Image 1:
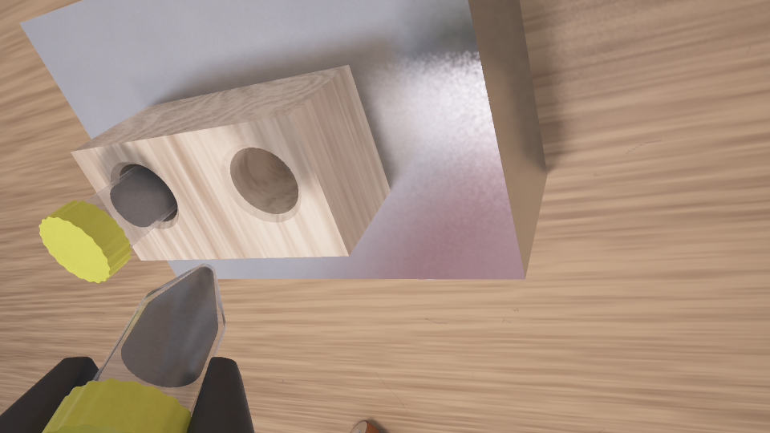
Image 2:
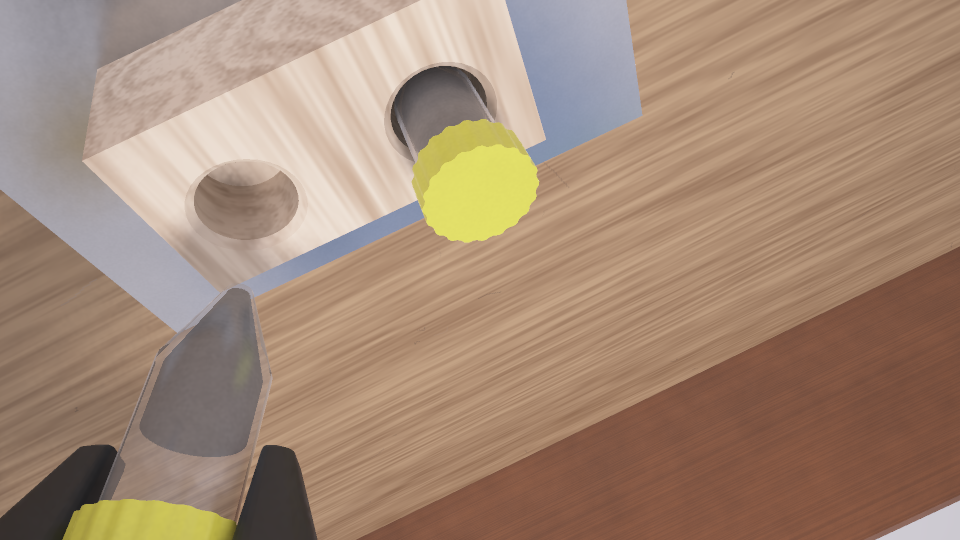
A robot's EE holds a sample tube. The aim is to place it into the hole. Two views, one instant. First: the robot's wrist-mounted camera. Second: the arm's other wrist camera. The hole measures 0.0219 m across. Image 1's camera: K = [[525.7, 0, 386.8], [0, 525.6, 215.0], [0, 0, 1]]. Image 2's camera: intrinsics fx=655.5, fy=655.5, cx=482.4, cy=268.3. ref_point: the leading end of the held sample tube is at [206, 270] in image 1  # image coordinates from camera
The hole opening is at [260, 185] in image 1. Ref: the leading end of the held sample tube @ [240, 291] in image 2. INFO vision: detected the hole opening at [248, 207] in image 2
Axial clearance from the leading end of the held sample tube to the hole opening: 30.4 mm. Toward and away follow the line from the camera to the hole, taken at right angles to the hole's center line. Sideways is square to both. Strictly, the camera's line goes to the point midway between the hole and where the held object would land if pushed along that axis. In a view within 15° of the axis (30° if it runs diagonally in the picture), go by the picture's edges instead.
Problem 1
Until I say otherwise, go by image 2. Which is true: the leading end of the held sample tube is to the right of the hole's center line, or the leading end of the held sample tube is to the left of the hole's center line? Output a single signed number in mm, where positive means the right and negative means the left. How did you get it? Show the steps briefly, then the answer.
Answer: Tip at [240, 291], hole at [248, 207]
Gap along the axis ≈ 30.4 mm
Pushed straight in, it lands at [231, 189]
Its miss has a component of 15.3 px to the left
Scale that way ≈ 4.93 px/mm
Offset = 15.3 / 4.93 = 3.1 mm
Answer: -3.1
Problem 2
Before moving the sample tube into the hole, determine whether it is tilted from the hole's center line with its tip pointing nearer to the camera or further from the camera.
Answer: nearer
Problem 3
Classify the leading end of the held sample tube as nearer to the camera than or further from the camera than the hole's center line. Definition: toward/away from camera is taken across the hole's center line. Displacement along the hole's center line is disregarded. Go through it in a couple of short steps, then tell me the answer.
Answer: Image 2: tip at [240, 291], hole at [248, 207]
Image 1: tip at [206, 270], hole at [260, 185]
Let g be the gap along the axis, d the offset away from image 2's camera, and s the offset to the right in image 2
s ≈ -3.1 mm
In image 2 it looks 14.9 mm out along the axis: 0.62 g + 0.78 d + 0.01 s = 14.9
In image 1 it looks 23.9 mm out along the axis: 0.73 g - 0.58 d + 0.37 s = 23.9
Solving: g = 30.4 mm, d = -5.0 mm
Answer: nearer
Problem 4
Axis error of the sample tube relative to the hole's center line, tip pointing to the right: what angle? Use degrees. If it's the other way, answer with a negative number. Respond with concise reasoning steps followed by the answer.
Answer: Tip at [240, 291]
30 mm back along its center line: [190, 446]
If it were straight, that would be at [252, 431]
The difference has a component of 64.7 px to the left
At about 7.15 px/mm, that's 64.7 / 7.15 = 9.0 mm
Its back end leans asin(9.0 / 30) = 17° that way, so its tip points to the right
Answer: 17
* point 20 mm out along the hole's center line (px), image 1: [219, 226]
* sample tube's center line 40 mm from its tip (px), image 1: [137, 411]
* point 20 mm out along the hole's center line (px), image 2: [255, 270]
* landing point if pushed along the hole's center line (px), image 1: [269, 203]
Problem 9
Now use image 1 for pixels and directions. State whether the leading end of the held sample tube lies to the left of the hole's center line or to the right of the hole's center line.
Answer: right
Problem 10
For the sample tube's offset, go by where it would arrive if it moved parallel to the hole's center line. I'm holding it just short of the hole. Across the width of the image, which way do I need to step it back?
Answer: To the left.
